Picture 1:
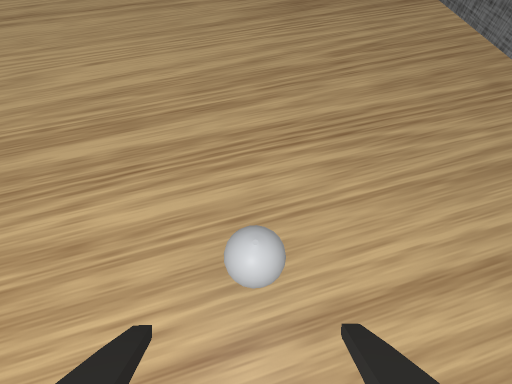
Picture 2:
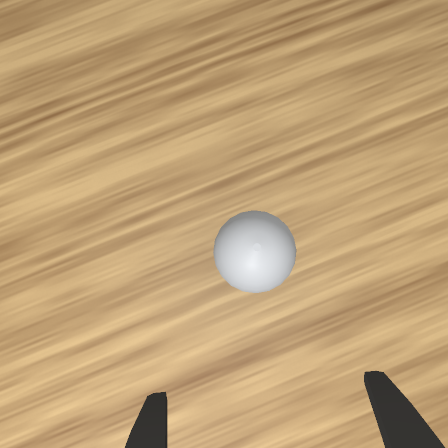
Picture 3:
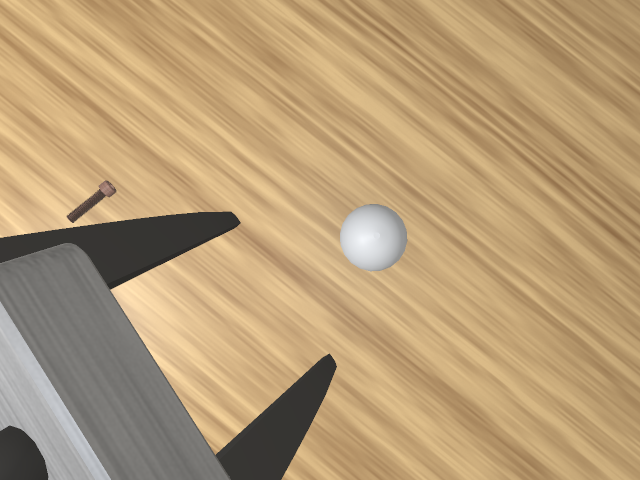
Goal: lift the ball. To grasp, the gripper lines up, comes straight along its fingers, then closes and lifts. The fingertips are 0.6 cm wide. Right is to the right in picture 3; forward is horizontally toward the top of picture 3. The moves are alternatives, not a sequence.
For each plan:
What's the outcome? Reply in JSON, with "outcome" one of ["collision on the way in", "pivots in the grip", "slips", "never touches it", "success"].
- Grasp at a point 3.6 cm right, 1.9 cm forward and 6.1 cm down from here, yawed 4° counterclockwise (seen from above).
{"outcome": "slips"}
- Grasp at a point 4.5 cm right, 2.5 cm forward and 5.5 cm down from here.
{"outcome": "success"}
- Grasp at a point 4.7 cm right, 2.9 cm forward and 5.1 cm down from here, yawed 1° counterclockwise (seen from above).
{"outcome": "success"}
